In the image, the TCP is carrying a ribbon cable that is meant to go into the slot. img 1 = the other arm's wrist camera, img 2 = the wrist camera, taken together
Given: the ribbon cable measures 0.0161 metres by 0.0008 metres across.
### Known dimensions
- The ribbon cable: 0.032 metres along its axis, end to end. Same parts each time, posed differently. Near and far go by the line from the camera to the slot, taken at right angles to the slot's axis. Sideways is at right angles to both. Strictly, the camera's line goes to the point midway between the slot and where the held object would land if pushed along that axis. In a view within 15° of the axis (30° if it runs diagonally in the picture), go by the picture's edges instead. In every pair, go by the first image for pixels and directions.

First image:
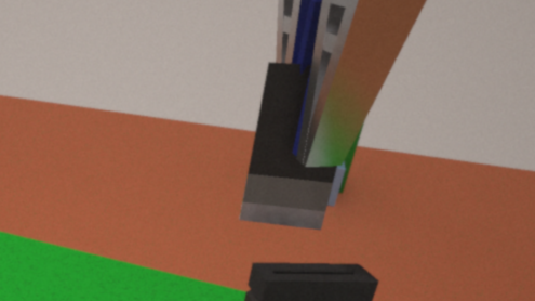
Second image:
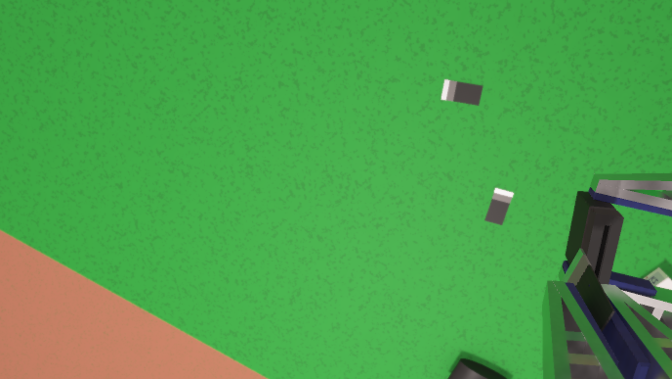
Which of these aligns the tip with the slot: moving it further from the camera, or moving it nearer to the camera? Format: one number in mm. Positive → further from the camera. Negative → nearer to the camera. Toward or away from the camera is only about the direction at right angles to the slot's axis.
-6.0
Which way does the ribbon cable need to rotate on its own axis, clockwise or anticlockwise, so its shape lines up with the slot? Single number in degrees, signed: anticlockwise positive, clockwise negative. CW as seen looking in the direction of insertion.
17
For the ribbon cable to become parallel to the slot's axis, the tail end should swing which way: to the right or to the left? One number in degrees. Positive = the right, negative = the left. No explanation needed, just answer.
1
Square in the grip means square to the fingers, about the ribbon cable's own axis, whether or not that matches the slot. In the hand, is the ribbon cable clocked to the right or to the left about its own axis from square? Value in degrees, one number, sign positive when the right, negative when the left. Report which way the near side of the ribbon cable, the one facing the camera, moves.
-17
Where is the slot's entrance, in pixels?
(314, 271)
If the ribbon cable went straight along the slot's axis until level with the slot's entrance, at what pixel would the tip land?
(273, 249)

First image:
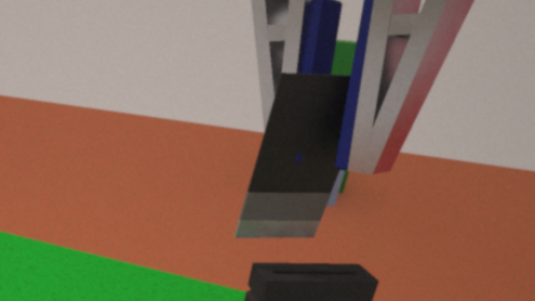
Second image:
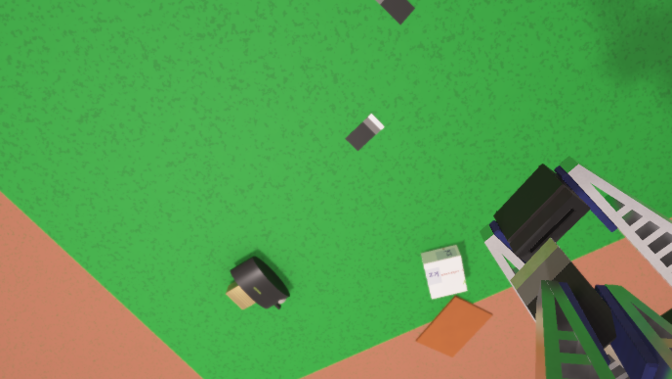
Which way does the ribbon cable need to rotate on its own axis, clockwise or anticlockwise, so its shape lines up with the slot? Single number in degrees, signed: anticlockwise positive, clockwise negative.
-3
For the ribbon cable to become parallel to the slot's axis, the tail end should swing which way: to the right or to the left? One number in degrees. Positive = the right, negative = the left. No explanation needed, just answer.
-5
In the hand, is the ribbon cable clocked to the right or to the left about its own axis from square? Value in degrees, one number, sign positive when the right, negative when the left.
-33
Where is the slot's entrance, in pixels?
(314, 271)
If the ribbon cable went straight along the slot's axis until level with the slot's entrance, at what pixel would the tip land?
(267, 264)

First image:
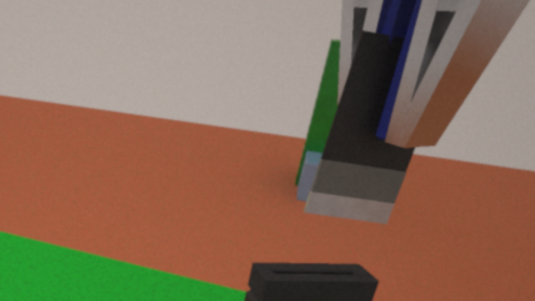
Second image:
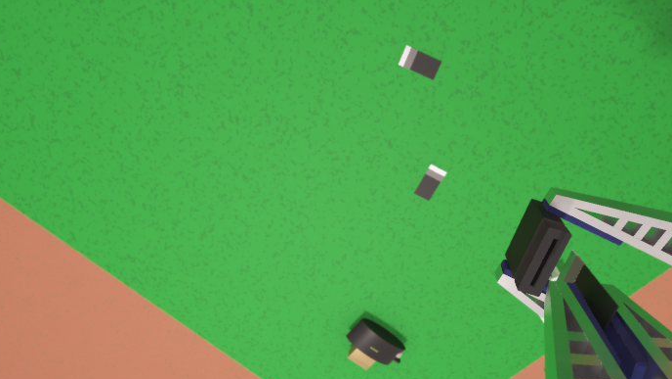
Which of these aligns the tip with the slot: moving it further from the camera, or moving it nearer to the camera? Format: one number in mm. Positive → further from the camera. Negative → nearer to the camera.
-1.5
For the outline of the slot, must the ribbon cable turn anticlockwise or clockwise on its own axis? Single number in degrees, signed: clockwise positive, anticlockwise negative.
-2
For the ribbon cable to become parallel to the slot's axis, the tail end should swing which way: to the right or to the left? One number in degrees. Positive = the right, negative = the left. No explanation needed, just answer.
-3
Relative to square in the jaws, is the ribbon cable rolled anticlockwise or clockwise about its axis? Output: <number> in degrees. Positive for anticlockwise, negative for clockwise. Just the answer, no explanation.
-17
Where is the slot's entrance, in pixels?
(314, 271)
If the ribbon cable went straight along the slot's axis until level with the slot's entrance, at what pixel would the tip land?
(328, 272)

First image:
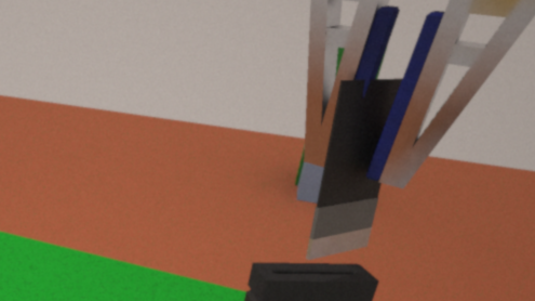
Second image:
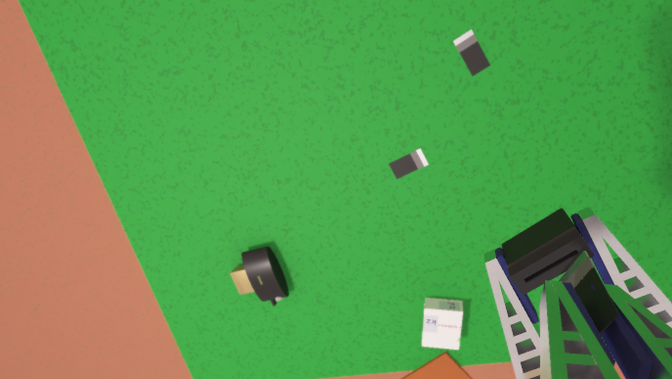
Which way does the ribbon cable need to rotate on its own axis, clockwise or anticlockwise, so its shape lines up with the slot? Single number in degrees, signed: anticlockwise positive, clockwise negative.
-23
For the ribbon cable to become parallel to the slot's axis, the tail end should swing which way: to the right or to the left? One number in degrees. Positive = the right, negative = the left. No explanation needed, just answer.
4
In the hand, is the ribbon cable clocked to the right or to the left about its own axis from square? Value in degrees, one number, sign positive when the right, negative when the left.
-27
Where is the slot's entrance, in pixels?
(314, 271)
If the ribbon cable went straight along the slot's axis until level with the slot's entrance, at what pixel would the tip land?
(330, 275)

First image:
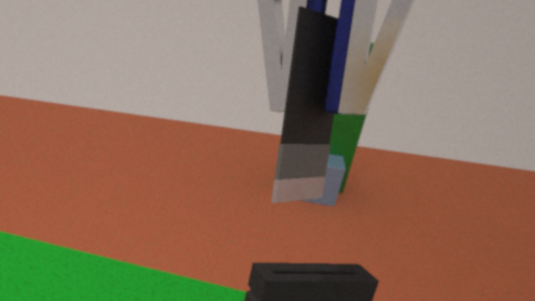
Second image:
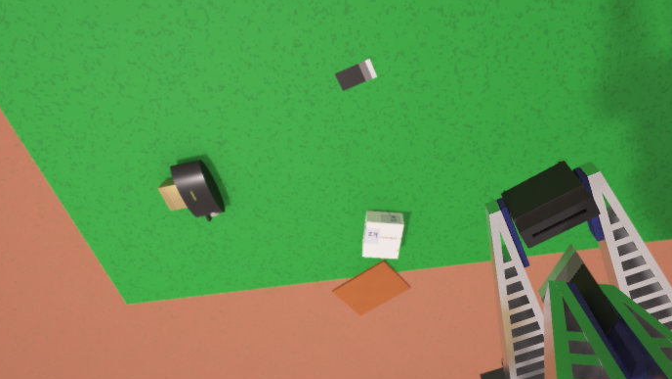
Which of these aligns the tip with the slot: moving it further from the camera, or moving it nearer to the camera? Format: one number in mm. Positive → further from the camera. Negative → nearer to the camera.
3.8
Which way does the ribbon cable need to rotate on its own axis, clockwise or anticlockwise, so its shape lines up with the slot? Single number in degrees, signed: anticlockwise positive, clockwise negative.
-34
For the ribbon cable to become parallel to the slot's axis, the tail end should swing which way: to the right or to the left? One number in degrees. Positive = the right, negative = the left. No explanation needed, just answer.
6
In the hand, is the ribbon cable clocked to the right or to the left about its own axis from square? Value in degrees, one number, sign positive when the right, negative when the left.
-21
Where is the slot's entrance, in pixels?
(314, 271)
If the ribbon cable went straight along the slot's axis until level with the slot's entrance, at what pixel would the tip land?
(280, 271)

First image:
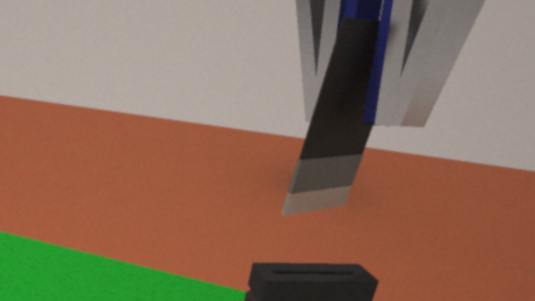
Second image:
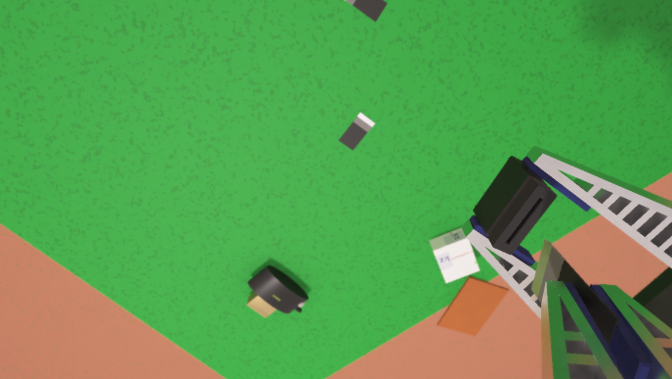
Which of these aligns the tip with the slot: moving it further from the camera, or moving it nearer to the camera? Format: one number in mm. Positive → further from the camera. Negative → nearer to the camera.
4.3
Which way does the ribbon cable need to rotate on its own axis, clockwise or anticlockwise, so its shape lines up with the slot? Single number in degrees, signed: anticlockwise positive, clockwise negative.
-24
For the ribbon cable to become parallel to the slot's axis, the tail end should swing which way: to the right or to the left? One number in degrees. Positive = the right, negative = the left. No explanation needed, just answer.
-3
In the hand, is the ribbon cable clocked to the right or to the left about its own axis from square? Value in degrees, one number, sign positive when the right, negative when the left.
-2
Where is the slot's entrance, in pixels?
(314, 271)
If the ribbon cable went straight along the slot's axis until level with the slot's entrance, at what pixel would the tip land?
(296, 277)
